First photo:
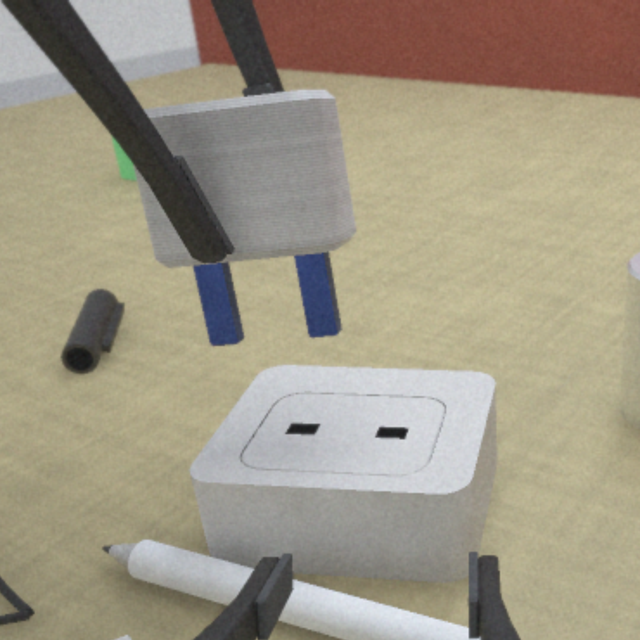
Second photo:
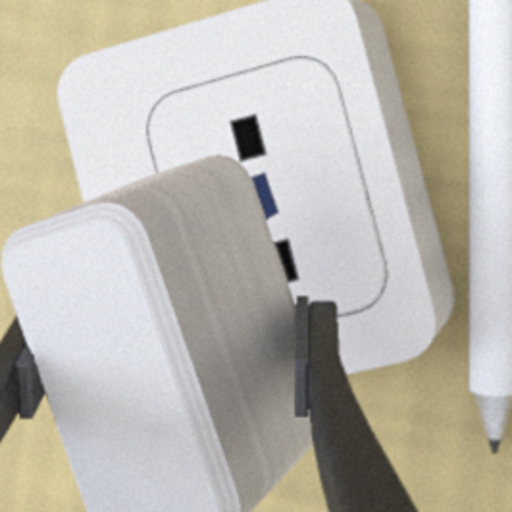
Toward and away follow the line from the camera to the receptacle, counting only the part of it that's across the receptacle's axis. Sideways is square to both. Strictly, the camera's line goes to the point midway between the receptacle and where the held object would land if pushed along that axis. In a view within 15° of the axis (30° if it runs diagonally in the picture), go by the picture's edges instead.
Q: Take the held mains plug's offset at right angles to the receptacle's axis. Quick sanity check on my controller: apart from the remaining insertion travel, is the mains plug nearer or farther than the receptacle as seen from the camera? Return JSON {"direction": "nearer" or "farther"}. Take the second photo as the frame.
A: {"direction": "nearer"}

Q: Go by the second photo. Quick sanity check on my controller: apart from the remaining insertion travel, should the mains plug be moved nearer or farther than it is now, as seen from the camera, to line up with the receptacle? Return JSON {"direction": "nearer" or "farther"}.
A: {"direction": "farther"}

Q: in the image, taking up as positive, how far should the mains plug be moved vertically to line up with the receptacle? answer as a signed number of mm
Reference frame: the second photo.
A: +10.9 mm

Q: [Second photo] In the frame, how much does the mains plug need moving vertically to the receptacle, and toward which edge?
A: 10.9 mm, toward the top edge

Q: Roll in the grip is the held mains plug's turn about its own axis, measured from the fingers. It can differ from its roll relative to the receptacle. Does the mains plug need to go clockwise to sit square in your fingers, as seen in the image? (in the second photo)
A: Yes

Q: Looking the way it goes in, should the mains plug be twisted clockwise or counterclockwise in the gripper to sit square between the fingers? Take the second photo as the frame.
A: It should be twisted clockwise in the gripper.

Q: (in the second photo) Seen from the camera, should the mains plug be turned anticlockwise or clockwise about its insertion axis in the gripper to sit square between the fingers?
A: Clockwise

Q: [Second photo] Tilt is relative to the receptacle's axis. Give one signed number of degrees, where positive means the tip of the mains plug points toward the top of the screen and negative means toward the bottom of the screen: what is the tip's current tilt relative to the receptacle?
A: 5

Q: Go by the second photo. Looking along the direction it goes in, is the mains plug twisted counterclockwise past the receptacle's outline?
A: Yes.

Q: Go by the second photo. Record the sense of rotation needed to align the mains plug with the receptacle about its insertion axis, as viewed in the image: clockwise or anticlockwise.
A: clockwise

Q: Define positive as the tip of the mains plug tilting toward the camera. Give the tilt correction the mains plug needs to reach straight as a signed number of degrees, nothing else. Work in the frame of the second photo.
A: -11

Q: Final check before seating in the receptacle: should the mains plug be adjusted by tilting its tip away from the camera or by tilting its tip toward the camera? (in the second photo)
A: It should be adjusted by tilting its tip 11° away from the camera.
